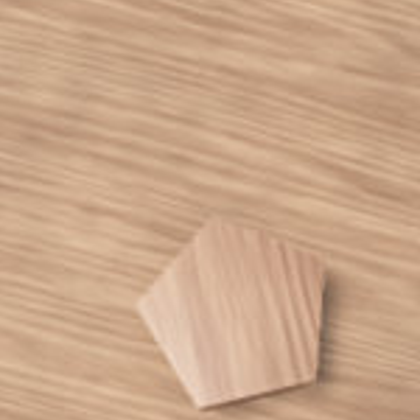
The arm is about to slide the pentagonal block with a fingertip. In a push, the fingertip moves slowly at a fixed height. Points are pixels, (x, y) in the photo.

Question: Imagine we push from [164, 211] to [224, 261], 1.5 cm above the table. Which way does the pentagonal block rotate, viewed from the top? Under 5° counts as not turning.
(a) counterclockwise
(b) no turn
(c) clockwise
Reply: c
